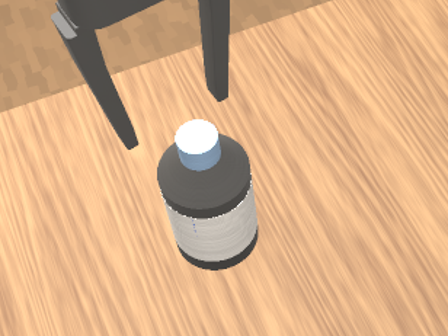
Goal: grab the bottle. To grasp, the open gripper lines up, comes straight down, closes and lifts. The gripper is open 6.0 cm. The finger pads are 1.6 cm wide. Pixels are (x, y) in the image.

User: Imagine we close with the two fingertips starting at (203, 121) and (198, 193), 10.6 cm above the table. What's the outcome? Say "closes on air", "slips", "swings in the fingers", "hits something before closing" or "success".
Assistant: success
